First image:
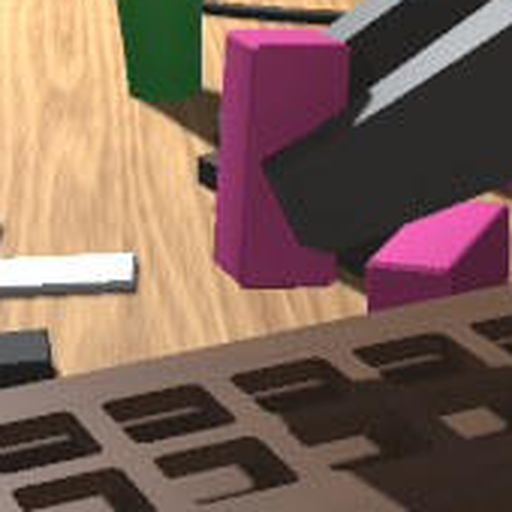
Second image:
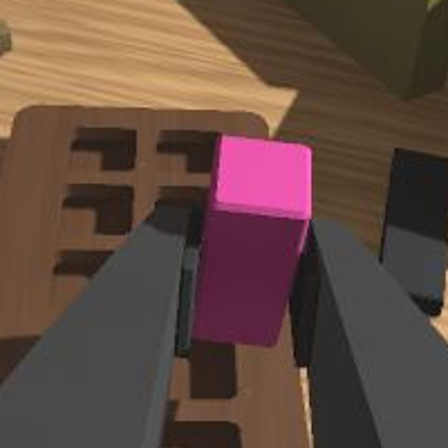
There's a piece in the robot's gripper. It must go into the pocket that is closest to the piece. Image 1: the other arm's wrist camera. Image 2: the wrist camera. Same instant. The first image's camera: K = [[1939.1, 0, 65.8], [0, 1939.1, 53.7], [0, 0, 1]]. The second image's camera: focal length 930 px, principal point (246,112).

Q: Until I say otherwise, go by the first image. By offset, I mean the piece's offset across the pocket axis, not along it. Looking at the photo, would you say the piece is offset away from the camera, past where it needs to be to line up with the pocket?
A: Yes

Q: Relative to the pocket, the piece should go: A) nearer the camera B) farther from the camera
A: A

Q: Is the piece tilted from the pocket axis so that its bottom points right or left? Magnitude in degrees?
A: left, 6 degrees

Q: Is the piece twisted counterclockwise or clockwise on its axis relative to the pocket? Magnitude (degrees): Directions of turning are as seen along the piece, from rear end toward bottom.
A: clockwise, 6 degrees

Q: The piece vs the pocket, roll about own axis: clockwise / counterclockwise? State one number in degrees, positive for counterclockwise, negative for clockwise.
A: -6

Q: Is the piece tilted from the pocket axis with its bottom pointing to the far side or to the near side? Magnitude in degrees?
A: near side, 4 degrees

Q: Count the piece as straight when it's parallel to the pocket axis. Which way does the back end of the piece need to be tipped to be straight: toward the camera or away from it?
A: The back end needs to be tipped toward the camera.
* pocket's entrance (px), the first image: (296,384)
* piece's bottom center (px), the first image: (272,275)
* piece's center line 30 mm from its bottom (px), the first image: (284,91)
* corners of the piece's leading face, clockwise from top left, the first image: (216,264), (298,262), (329,287), (244,289)
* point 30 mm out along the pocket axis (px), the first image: (287,204)
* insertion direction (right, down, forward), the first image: [0.07, 0.97, 0.24]
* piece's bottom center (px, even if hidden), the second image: (235,309)
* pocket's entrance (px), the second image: (193,362)
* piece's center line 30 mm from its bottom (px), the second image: (256,207)
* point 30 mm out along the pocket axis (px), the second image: (202,256)
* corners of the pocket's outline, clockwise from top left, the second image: (151,328), (234,329), (238,399), (149,399)
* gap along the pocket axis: 16.0 mm
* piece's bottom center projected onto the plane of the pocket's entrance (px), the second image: (229,363)
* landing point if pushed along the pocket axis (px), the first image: (277,368)

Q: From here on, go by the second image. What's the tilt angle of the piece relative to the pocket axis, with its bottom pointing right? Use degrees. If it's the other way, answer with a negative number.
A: -2

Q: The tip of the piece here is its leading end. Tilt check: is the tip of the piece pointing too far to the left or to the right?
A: left
